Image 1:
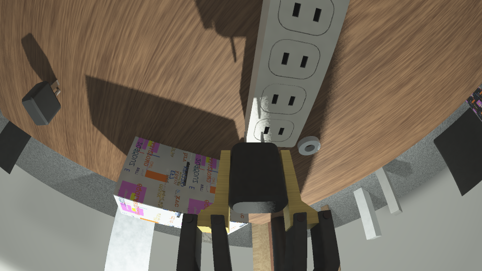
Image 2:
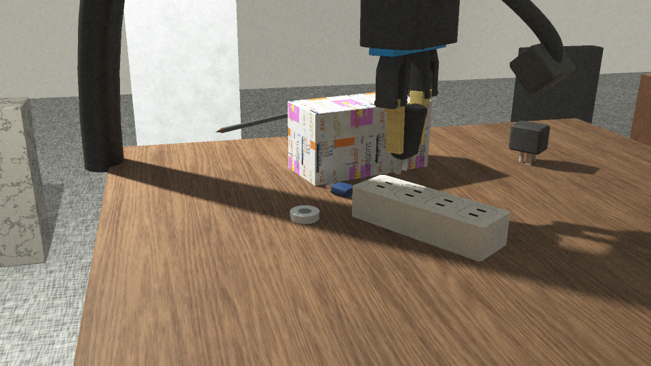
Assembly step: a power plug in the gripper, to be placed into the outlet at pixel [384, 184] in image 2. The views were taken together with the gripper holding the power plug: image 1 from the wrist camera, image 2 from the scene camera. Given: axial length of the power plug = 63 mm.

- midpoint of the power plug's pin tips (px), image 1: [253, 134]
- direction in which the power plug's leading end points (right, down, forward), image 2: [-0.14, 0.90, 0.41]
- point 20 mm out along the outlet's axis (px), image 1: [277, 149]
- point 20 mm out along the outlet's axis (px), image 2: [385, 164]
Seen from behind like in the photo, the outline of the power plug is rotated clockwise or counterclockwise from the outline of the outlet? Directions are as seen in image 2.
counterclockwise
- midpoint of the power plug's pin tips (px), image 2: [400, 171]
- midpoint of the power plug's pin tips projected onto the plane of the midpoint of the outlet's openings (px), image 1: [252, 126]
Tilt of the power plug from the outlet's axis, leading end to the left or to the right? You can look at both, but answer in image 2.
left
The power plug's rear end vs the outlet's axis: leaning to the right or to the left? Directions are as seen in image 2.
right
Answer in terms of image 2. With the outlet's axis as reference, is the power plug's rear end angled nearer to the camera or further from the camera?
nearer
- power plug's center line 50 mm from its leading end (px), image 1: [257, 188]
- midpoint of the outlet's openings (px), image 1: [273, 130]
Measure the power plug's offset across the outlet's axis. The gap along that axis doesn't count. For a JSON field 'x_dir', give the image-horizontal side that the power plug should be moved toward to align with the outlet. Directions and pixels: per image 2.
left
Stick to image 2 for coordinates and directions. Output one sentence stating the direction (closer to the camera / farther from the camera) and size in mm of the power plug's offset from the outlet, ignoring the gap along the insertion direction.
The power plug is 12.8 mm farther from the camera.
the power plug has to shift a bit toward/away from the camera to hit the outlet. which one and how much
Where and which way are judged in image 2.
toward, 12.8 mm
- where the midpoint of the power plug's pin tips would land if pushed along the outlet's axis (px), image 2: [400, 180]
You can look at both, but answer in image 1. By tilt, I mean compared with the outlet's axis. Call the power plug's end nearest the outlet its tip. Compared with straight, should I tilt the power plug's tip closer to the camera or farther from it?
Closer to the camera.
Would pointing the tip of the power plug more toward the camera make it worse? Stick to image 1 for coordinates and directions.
No
